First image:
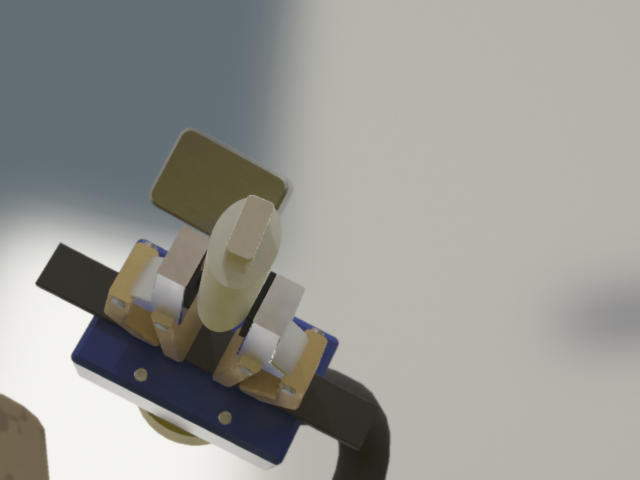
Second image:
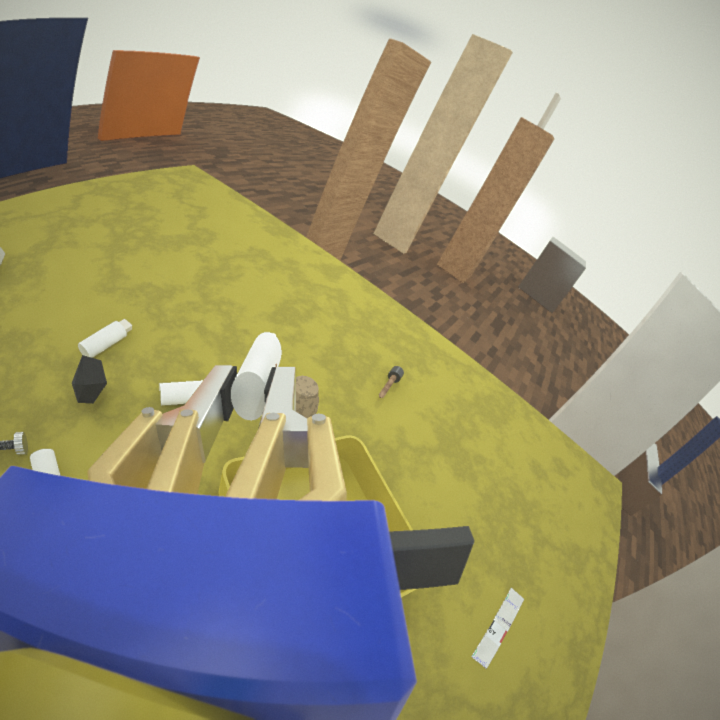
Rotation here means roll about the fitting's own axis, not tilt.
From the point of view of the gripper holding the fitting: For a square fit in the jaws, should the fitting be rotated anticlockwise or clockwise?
Anticlockwise

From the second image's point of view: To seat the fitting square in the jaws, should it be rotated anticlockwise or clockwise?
Anticlockwise

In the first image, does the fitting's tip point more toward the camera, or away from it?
Toward

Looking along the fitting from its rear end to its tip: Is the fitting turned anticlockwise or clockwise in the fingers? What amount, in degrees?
5 degrees clockwise
